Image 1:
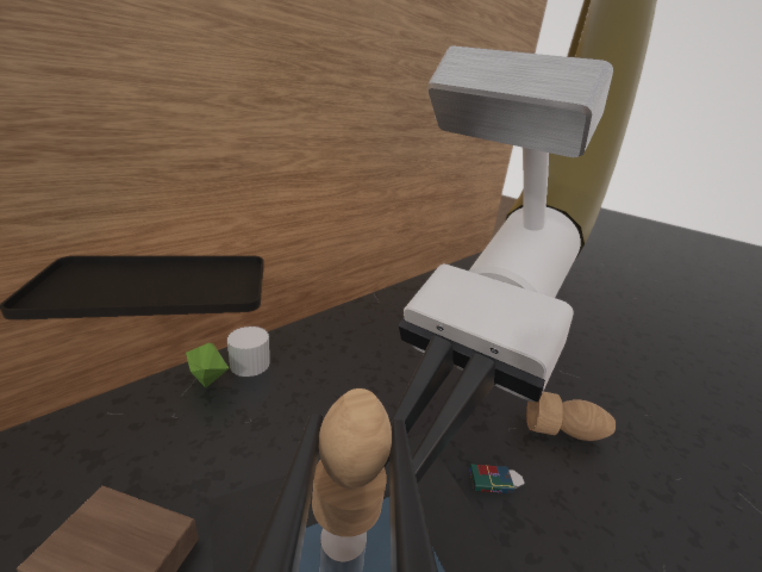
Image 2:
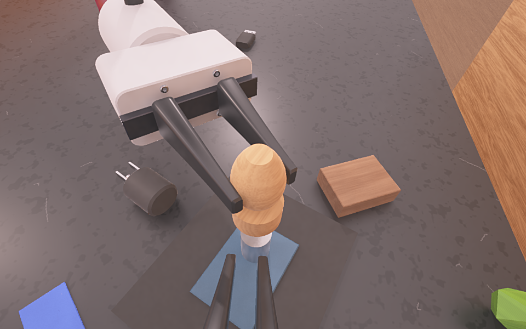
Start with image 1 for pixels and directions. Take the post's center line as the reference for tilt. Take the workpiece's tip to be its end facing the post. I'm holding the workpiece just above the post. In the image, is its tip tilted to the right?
No
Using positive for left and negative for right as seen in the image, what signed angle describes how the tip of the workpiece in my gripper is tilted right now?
2°
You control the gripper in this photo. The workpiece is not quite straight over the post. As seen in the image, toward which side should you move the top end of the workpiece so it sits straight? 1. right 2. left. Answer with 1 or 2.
2
